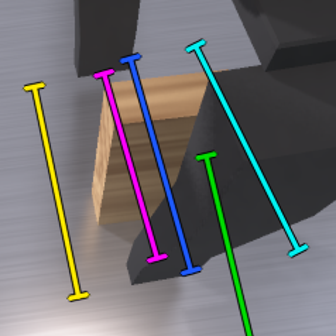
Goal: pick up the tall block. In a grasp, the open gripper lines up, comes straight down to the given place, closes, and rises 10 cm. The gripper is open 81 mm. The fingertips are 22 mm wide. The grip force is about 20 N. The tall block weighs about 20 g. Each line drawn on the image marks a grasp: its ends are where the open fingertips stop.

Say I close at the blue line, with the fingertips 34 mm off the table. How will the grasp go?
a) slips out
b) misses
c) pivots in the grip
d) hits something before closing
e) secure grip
e
